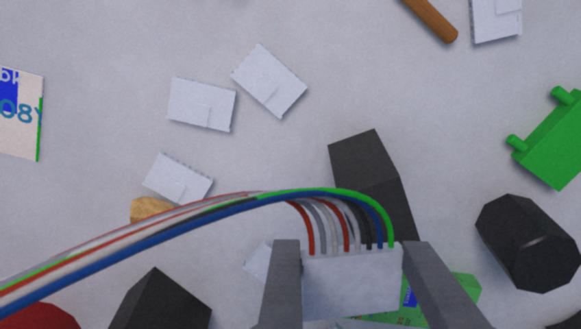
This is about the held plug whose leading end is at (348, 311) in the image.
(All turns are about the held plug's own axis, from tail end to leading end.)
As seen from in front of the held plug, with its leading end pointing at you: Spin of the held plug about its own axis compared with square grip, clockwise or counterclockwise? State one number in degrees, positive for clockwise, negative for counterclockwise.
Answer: +12

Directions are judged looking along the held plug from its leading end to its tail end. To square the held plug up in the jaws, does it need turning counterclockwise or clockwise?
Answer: Counterclockwise

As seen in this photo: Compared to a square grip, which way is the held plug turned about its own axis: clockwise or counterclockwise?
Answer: Counterclockwise
